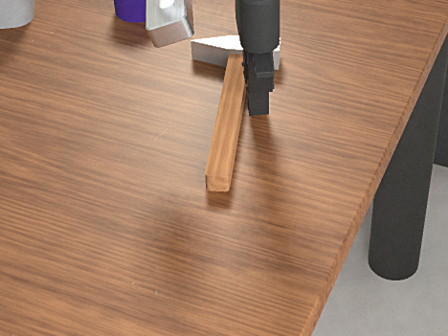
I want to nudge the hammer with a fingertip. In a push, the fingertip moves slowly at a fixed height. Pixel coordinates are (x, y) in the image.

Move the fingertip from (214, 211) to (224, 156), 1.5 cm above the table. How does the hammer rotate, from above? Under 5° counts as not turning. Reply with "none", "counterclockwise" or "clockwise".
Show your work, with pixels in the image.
In the image, it goes mostly up.
The center of mass is at (242, 59).
The push's line passes through the center of mass.
Pushing up, through the center of mass, slides it with almost no turn.
Answer: none
